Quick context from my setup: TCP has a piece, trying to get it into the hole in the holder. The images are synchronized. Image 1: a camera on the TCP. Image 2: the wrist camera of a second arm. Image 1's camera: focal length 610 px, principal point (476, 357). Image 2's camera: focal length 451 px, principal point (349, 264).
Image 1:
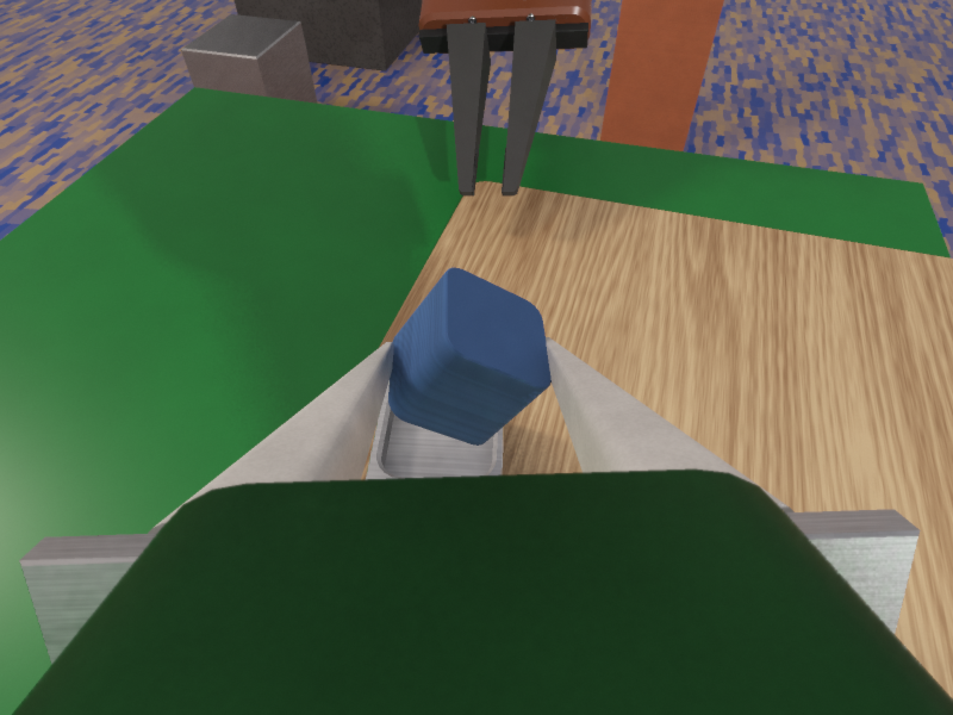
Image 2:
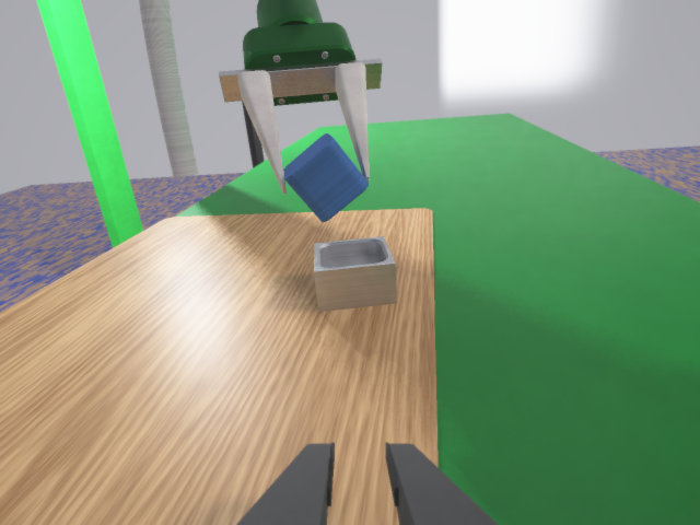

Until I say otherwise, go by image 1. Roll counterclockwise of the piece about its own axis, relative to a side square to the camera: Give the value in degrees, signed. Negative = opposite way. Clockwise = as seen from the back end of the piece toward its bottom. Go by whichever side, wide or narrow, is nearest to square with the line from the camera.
32

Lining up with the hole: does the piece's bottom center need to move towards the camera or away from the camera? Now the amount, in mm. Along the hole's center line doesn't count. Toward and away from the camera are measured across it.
7.3 mm away

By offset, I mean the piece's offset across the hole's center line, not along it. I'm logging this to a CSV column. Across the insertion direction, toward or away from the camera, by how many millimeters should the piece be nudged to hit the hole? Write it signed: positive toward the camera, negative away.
-7.3

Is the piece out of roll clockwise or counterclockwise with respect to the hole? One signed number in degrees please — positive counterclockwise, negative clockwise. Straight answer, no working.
5

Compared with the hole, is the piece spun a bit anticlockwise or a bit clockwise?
anticlockwise

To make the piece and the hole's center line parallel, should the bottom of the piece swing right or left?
Right

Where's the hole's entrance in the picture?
(439, 429)

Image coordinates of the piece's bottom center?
(439, 388)

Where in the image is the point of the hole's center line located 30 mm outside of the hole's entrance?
(435, 376)

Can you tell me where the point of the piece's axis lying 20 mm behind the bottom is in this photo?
(473, 352)

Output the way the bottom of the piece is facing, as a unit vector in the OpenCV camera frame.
[-0.55, 0.57, 0.61]

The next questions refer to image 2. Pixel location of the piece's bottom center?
(342, 198)

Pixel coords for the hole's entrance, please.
(351, 252)

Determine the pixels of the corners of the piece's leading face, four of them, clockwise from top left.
(317, 208), (359, 174), (370, 186), (323, 224)

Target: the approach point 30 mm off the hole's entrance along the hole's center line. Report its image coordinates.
(347, 205)

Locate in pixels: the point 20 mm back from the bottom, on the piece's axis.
(321, 172)

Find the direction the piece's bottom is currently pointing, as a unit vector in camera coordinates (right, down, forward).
[0.61, 0.69, 0.40]

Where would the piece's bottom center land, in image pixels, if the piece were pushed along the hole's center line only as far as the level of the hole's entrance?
(346, 248)

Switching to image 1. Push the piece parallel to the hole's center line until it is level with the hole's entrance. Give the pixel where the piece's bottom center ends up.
(444, 445)
